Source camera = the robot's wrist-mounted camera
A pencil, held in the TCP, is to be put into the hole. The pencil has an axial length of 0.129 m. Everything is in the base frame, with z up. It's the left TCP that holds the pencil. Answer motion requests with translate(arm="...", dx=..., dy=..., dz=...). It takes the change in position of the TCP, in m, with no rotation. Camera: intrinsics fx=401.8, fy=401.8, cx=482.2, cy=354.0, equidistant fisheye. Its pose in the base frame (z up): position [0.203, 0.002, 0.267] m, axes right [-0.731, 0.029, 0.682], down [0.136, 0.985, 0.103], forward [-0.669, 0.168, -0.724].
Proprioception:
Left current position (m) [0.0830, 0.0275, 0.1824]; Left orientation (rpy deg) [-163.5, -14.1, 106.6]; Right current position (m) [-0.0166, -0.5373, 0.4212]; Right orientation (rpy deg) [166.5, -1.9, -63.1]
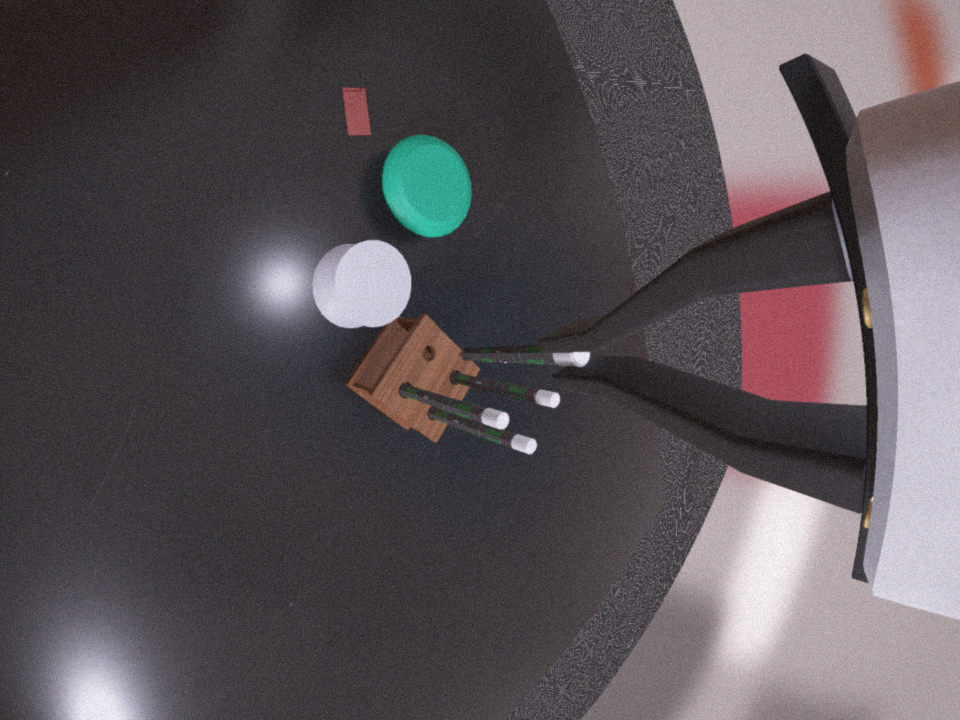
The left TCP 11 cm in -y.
translate(arm="left", dx=0.0000, dy=-0.1100, dz=0.0000)

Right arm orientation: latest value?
[166.5, -1.9, -63.1]
